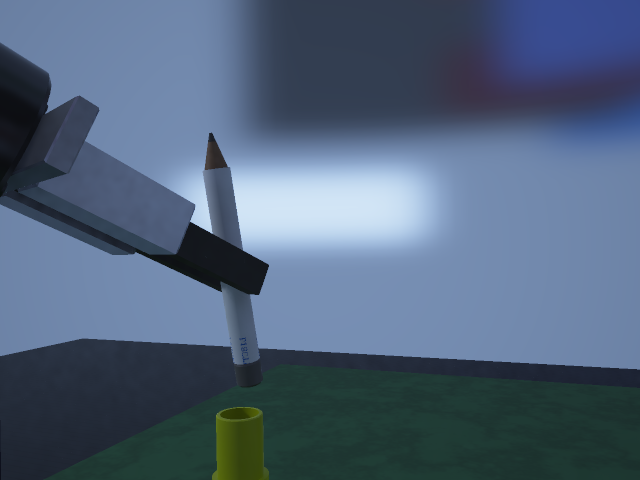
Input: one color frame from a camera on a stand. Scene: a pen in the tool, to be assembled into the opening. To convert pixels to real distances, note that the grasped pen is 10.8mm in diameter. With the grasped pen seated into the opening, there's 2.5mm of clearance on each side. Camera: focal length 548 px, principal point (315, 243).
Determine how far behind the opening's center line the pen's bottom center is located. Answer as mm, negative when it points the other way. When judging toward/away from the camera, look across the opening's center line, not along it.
0.4

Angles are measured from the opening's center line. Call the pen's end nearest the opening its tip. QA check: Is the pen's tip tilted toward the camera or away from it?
The tip is tilted 6° away from the camera.

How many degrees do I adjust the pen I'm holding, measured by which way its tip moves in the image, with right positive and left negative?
-8°

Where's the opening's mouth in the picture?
(239, 413)

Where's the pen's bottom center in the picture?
(250, 383)

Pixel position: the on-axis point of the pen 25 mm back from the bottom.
(241, 324)

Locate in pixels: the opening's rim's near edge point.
(239, 419)

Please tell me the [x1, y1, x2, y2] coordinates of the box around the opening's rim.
[220, 407, 259, 419]

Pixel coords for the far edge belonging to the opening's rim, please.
(239, 407)

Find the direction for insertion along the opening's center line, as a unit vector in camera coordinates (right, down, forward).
[0.02, 1.00, -0.01]

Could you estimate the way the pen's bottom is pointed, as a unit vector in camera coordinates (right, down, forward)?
[0.14, 0.98, 0.12]

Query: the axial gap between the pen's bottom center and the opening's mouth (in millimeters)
11.8

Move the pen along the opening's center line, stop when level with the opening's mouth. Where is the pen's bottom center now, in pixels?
(250, 412)

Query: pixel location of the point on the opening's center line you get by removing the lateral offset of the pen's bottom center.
(239, 384)
